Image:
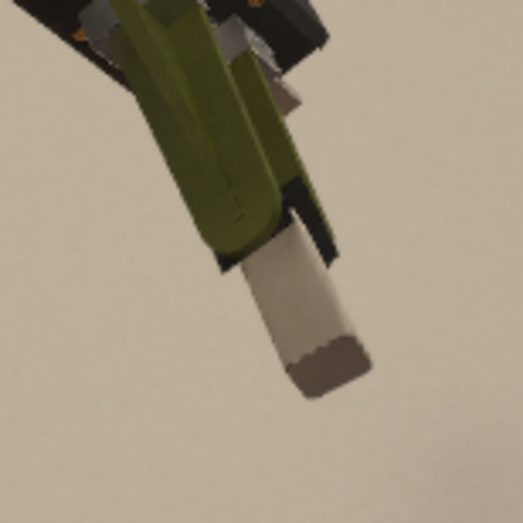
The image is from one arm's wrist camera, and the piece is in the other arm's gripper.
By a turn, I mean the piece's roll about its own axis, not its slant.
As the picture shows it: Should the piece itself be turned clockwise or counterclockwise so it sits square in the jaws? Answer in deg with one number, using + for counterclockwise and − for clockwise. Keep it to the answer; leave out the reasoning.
12.9

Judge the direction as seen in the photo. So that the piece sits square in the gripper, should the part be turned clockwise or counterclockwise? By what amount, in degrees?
Counterclockwise, 12.9°

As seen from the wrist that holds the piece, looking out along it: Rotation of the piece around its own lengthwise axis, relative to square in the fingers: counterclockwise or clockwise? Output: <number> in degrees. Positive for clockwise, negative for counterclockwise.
-12.9
